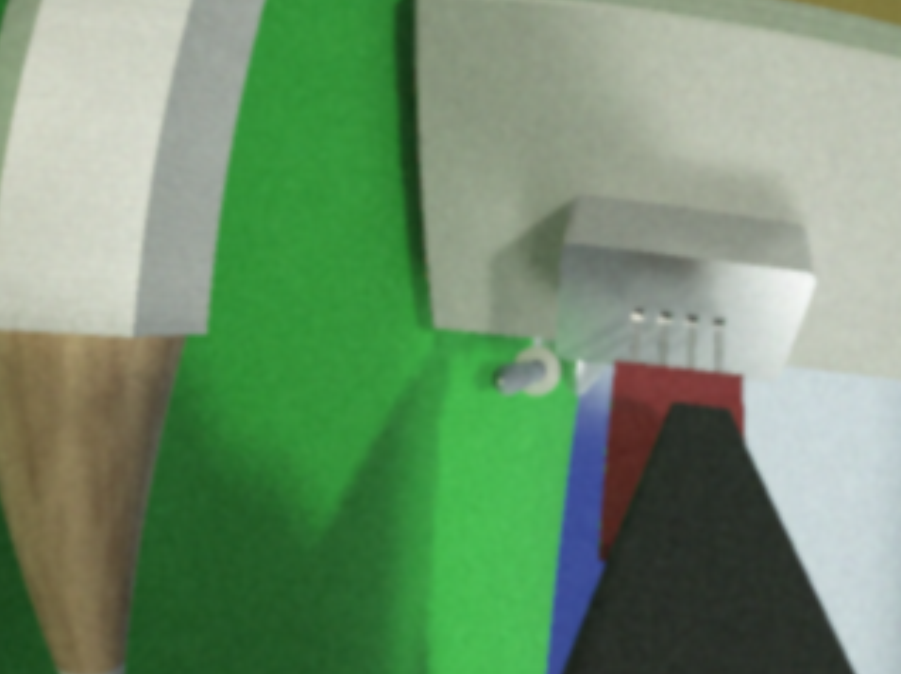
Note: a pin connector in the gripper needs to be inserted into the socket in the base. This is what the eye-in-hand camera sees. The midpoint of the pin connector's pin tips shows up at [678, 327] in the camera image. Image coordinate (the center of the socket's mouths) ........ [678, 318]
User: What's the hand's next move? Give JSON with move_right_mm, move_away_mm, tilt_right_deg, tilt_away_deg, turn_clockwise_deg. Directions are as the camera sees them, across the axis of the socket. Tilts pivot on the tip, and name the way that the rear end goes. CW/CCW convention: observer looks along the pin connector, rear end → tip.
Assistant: {"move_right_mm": 0.0, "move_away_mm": 0.0, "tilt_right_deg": 0, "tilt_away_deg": 0, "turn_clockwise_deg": 0}
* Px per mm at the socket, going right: 10.7
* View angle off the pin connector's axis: 46 deg
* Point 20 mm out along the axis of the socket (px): [673, 500]
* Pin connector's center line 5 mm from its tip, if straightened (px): [676, 367]
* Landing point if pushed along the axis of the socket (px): [678, 318]
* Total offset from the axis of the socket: 0.0 mm
